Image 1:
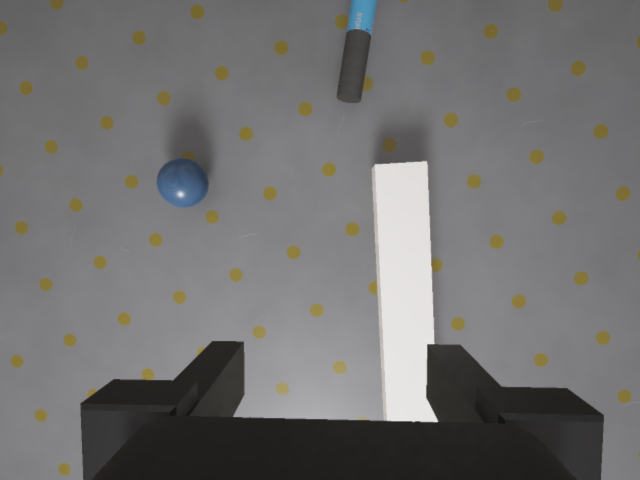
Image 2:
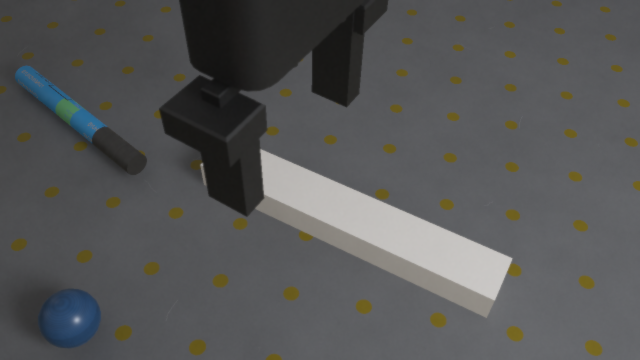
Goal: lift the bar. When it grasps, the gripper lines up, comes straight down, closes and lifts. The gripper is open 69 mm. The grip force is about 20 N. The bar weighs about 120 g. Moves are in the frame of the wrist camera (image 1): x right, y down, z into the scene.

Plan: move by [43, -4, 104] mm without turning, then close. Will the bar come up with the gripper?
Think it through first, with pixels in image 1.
Open fingertips: [341, 305] and [445, 306]
Their height above the table: 7 mm
Way in: clear.
The fingers overlap it by 13 mm from their tips.
Width at the pads: 32 mm
Once gripped, the pads press on it head-on.
Weight: about 120 g
Center of mass: [404, 318], 7 mm horizontally from the middle of where it's gripped
The pads can hold that.
Answer: Yes.
